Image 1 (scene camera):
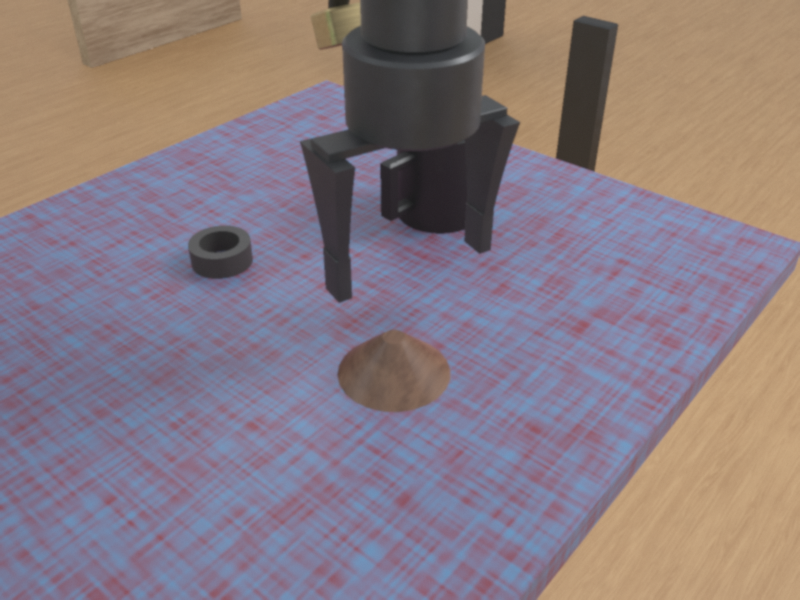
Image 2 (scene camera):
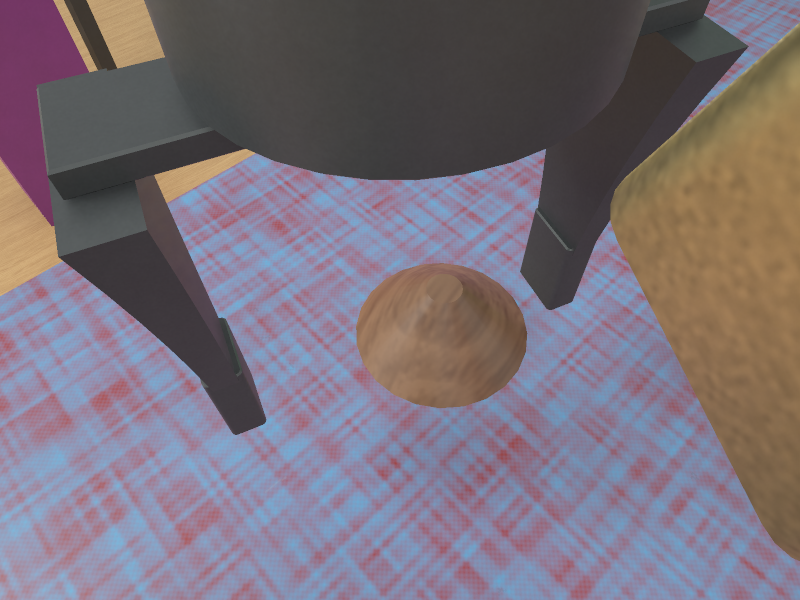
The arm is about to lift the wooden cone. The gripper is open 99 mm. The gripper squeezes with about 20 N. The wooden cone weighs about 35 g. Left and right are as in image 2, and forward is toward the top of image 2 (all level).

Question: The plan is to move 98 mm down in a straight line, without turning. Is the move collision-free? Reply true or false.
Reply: false
